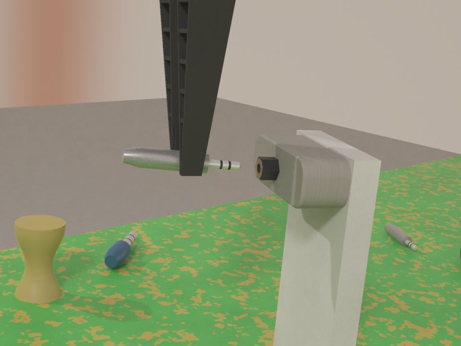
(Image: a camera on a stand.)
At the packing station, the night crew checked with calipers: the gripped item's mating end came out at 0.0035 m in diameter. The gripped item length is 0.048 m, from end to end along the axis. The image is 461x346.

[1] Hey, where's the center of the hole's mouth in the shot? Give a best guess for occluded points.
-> x=258, y=168
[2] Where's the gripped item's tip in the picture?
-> x=239, y=166
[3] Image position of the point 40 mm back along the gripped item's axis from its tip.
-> x=143, y=157
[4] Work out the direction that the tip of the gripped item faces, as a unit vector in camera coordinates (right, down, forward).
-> [0.96, 0.08, 0.27]
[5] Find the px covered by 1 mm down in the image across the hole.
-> 2.4
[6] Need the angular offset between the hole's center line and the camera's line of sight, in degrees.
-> 69°
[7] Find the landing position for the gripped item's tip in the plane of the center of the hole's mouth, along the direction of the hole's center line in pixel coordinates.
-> x=256, y=166
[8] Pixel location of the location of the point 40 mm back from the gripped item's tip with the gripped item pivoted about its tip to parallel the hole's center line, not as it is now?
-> x=143, y=165
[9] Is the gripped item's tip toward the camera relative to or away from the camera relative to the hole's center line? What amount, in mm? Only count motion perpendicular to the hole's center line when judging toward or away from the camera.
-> away, 2.5 mm
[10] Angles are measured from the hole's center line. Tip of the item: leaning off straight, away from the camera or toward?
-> Toward
